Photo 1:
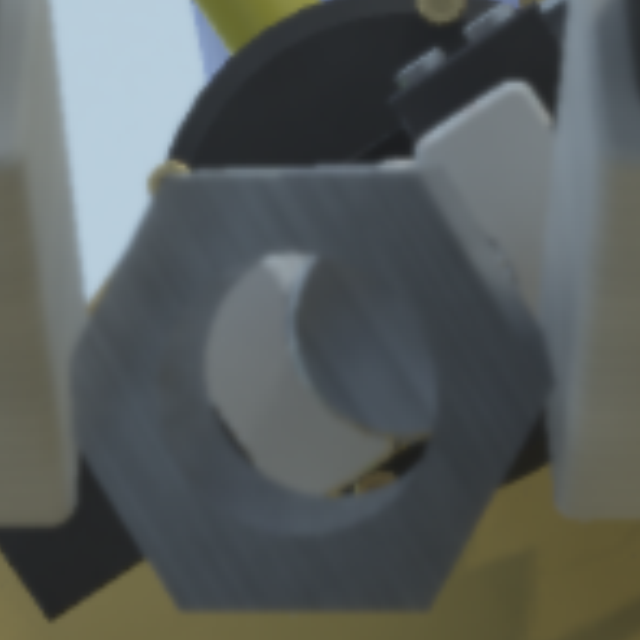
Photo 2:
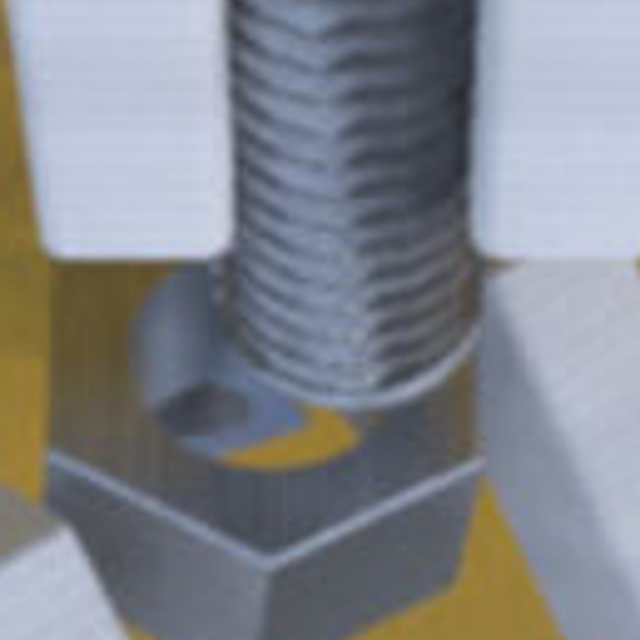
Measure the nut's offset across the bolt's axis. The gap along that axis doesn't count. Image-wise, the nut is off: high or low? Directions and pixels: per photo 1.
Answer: Low
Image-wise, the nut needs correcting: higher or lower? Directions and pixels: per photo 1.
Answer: Higher
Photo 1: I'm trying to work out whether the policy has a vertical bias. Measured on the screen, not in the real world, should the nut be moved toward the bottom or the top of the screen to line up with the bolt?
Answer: Top
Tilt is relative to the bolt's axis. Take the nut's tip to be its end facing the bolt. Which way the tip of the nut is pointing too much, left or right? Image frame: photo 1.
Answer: It points too much to the right.
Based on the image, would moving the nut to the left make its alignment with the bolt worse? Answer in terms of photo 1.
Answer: Yes
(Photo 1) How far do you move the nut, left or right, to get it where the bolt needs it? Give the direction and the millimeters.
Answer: 4.6 mm right
